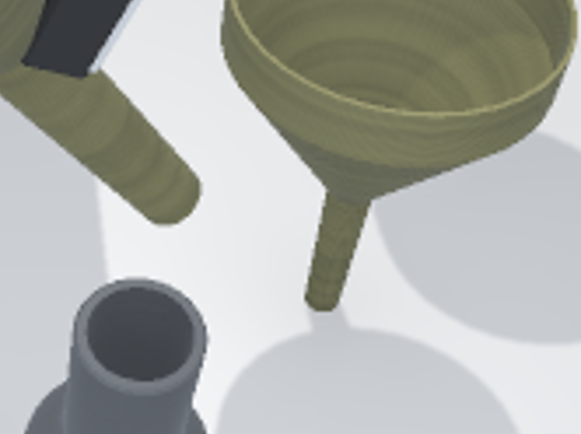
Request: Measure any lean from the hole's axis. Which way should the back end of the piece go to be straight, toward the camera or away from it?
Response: Away from the camera, by 13°.
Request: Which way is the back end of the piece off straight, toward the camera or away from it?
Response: Toward the camera, by 13°.
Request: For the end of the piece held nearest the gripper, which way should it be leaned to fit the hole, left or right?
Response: right
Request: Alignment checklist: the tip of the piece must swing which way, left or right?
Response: left
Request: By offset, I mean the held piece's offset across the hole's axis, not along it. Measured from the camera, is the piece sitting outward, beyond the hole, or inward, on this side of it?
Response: Outward
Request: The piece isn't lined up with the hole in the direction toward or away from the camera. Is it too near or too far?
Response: Too far
